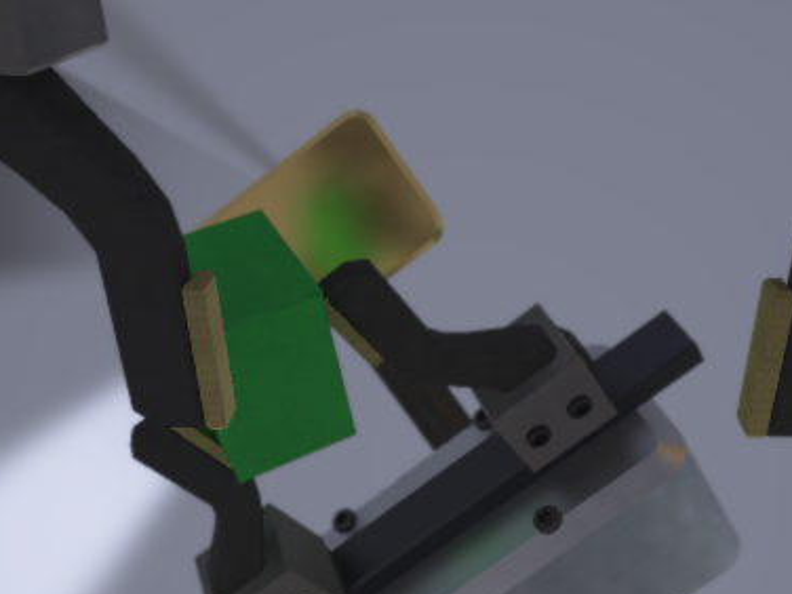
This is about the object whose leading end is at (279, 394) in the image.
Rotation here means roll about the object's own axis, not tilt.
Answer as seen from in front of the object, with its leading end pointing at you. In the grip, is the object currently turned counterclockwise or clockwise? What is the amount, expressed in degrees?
Clockwise, 25 degrees
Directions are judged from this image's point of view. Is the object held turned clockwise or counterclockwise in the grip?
Clockwise
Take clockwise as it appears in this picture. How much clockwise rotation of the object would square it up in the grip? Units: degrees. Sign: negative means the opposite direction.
-25
